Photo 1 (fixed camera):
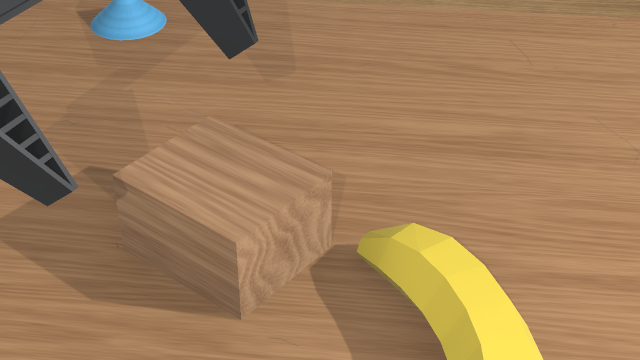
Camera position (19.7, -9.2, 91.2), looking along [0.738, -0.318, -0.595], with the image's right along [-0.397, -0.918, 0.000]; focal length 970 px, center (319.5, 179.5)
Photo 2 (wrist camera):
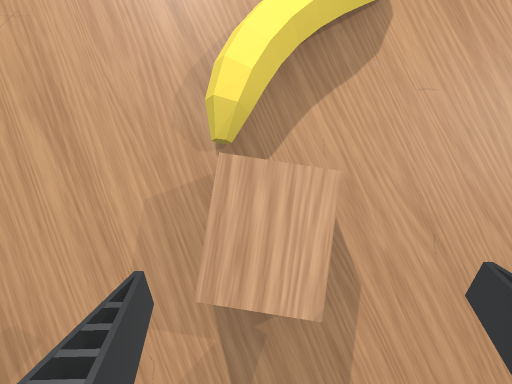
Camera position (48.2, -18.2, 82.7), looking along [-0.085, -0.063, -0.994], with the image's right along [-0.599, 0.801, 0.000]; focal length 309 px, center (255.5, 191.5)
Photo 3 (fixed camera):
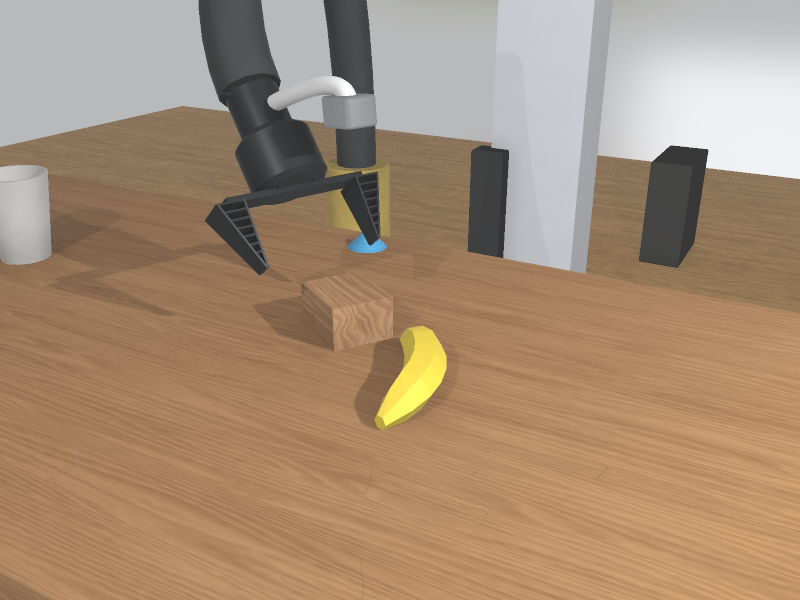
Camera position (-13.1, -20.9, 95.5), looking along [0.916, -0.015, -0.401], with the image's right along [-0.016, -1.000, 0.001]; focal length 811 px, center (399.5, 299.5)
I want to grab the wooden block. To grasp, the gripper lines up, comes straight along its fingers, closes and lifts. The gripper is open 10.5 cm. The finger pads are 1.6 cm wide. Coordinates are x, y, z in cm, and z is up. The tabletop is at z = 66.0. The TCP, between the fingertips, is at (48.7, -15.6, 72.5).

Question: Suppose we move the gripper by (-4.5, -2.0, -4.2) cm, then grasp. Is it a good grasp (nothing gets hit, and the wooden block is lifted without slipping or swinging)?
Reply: Yes
